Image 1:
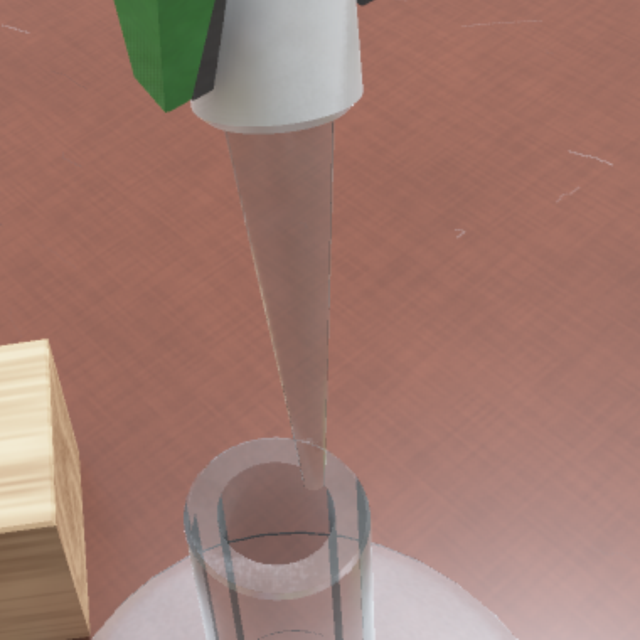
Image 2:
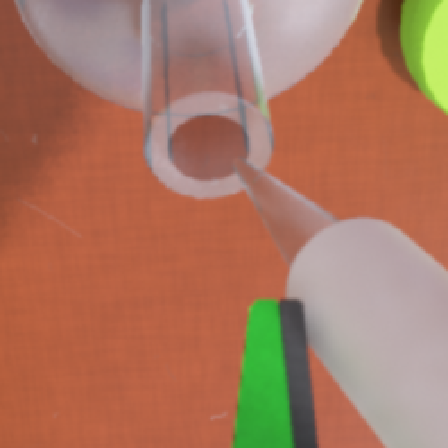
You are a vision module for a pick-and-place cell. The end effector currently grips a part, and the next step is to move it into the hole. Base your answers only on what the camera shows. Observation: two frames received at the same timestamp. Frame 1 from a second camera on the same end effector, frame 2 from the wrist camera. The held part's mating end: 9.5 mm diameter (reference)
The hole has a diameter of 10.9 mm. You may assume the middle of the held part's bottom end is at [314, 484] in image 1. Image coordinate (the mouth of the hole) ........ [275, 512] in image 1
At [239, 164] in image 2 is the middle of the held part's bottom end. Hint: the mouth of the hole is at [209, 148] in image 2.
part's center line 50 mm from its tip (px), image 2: [408, 344]
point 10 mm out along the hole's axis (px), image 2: [213, 195]
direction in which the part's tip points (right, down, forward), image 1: [0.14, 0.94, 0.32]
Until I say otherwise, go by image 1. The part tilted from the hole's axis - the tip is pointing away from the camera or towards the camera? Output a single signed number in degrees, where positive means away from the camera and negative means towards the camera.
-21.4
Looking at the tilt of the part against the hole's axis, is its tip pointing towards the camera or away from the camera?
towards
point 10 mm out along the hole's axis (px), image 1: [268, 447]
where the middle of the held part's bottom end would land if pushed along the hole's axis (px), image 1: [315, 496]
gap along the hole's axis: 2.0 mm
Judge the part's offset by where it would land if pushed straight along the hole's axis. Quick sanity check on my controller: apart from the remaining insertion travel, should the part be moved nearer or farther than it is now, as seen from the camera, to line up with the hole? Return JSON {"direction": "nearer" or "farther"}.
{"direction": "nearer"}
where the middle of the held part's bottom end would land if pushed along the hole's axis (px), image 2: [238, 154]
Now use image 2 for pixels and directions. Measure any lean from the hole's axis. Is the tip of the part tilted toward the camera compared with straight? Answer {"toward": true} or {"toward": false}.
{"toward": false}
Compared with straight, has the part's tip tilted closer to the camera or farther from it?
Farther from the camera.
